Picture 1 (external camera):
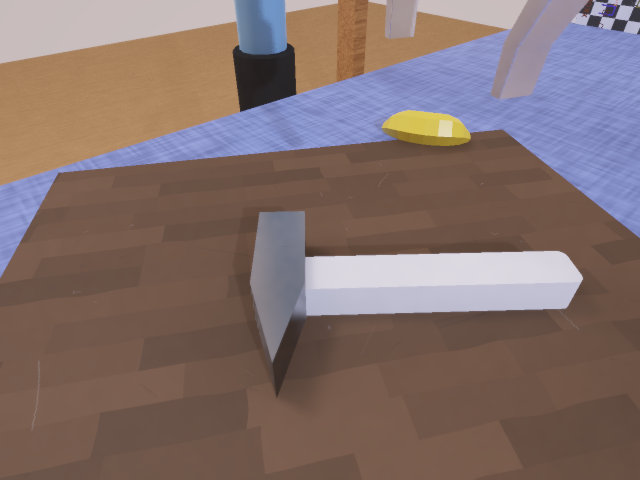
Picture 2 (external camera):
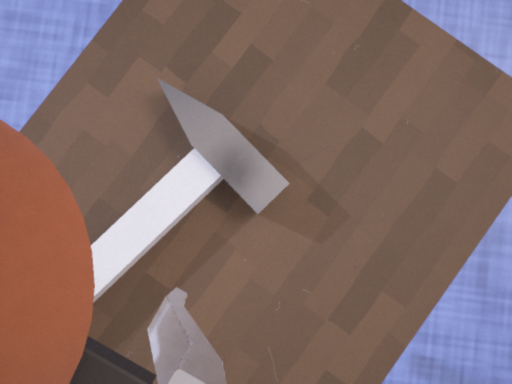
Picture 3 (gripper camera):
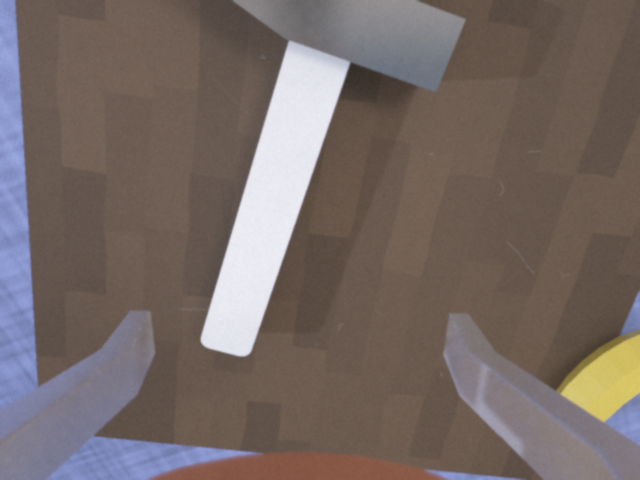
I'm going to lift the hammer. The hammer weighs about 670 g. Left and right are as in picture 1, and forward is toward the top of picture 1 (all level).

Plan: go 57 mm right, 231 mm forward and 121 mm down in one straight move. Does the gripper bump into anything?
Yes
